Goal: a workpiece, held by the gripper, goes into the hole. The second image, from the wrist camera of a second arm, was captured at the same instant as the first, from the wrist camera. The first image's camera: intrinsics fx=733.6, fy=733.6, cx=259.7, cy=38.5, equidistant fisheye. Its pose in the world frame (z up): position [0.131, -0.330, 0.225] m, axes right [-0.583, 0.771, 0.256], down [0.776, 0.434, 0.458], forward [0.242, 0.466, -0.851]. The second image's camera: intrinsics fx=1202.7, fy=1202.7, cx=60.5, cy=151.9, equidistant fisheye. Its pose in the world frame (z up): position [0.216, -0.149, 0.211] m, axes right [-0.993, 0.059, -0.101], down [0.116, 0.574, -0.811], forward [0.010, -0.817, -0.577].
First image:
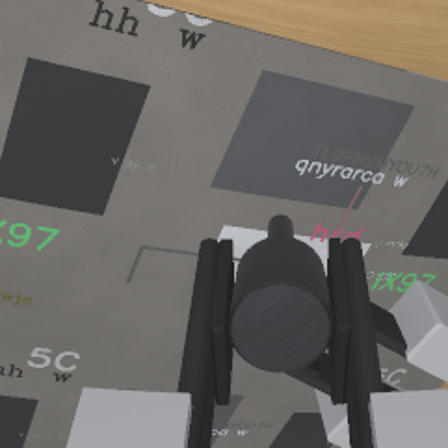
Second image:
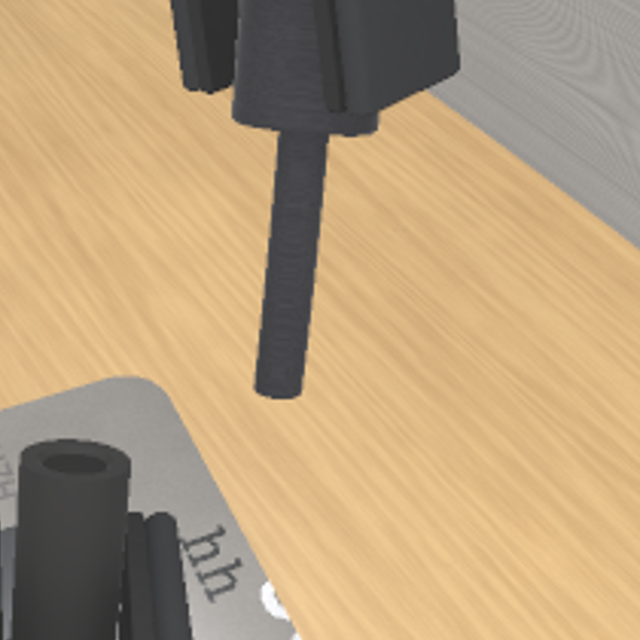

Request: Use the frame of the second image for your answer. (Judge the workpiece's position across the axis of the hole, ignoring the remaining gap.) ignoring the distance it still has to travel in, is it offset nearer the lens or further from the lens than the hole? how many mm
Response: further from the lens, 23 mm
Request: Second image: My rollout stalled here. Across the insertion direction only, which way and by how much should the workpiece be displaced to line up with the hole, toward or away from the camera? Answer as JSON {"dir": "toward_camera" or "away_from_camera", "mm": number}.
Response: {"dir": "toward_camera", "mm": 23}
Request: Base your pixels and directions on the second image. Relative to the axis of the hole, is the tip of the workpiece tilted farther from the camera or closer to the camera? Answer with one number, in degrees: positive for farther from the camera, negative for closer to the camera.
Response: 0
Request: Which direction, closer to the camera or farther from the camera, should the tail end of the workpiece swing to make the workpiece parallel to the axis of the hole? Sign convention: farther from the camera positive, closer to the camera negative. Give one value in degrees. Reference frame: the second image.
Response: 0
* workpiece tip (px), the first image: (280, 226)
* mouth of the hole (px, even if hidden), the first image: (290, 347)
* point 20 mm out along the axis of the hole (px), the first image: (291, 391)
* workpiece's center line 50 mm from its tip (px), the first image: (280, 327)
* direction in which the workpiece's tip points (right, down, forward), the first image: [0.03, -0.06, 1.00]
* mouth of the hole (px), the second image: (75, 459)
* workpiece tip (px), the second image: (277, 392)
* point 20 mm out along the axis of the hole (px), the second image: (88, 248)
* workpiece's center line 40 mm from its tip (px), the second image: (312, 24)
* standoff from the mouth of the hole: 1 mm
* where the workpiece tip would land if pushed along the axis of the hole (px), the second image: (276, 399)
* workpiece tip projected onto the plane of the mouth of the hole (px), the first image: (280, 224)
